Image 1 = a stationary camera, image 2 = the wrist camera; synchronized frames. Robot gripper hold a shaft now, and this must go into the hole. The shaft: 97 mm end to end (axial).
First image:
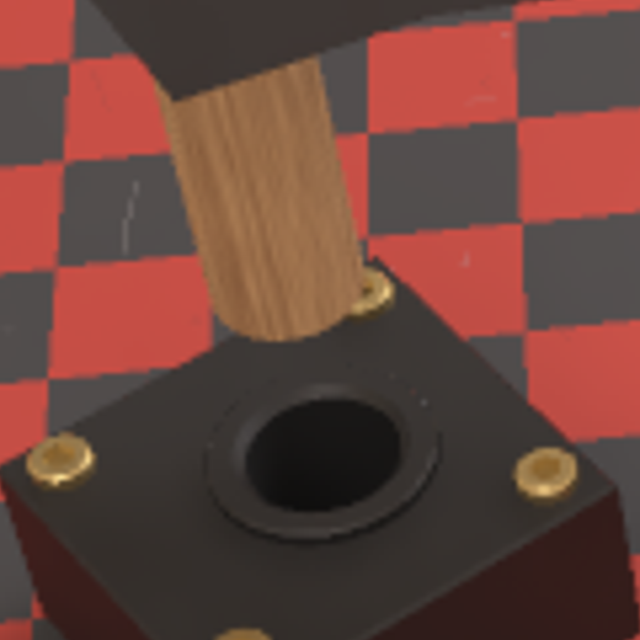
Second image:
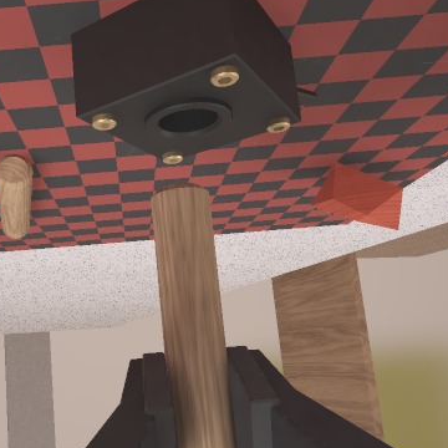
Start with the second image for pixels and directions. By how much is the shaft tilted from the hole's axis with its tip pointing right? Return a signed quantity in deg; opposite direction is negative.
0
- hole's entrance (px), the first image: (321, 447)
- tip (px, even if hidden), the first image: (291, 297)
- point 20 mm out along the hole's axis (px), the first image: (290, 321)
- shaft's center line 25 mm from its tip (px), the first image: (250, 128)
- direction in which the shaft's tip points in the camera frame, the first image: [-0.03, 0.67, 0.74]
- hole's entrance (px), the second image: (188, 124)
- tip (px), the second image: (179, 189)
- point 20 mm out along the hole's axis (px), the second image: (195, 191)
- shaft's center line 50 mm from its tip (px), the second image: (197, 371)
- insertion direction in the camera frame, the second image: [-0.08, -0.98, 0.18]
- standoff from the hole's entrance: 19 mm
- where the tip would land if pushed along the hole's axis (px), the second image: (172, 125)
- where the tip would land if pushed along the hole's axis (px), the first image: (320, 418)

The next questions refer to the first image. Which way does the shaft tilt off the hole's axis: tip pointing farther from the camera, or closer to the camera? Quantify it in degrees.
0°
